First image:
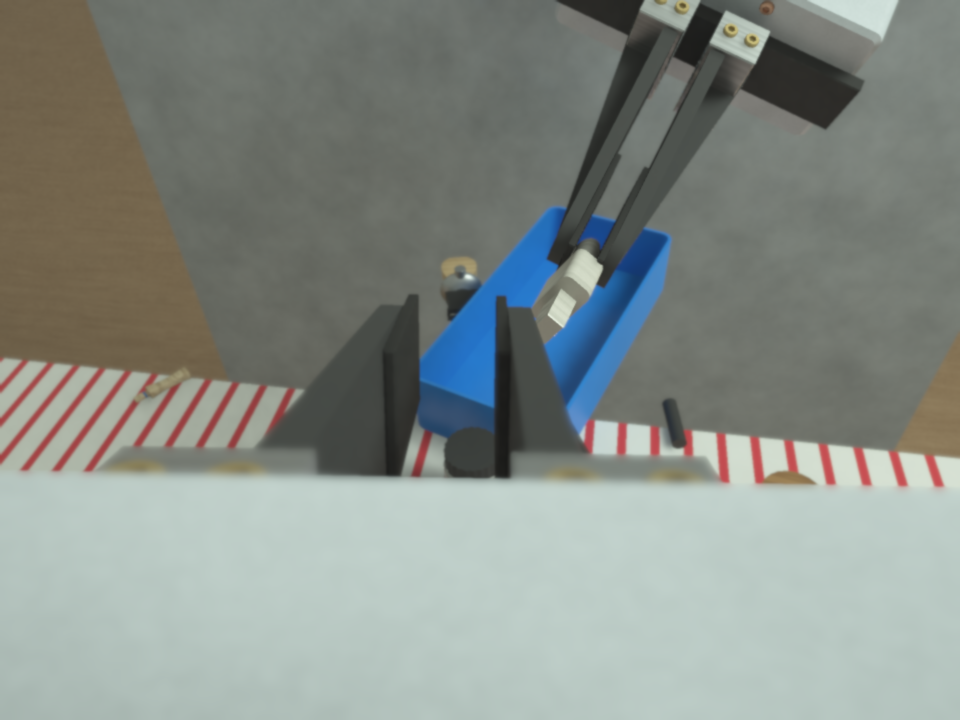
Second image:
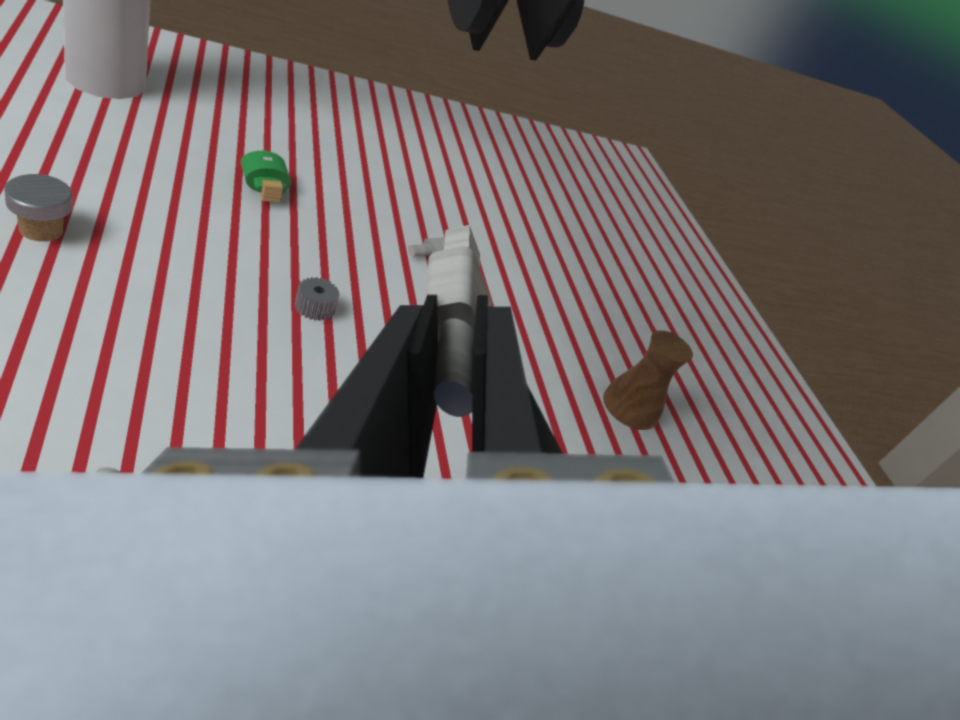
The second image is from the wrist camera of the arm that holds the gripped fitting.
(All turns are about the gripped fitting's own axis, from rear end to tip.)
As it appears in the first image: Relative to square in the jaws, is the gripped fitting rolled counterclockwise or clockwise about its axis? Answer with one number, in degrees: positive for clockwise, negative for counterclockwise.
16

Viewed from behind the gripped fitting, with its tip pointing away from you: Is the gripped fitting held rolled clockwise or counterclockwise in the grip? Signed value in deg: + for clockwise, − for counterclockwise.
-16

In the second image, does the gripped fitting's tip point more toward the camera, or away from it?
Away

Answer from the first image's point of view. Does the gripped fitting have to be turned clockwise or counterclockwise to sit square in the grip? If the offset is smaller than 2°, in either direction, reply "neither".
Counterclockwise

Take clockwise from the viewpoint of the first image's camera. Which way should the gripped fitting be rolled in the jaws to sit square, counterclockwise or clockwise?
Counterclockwise
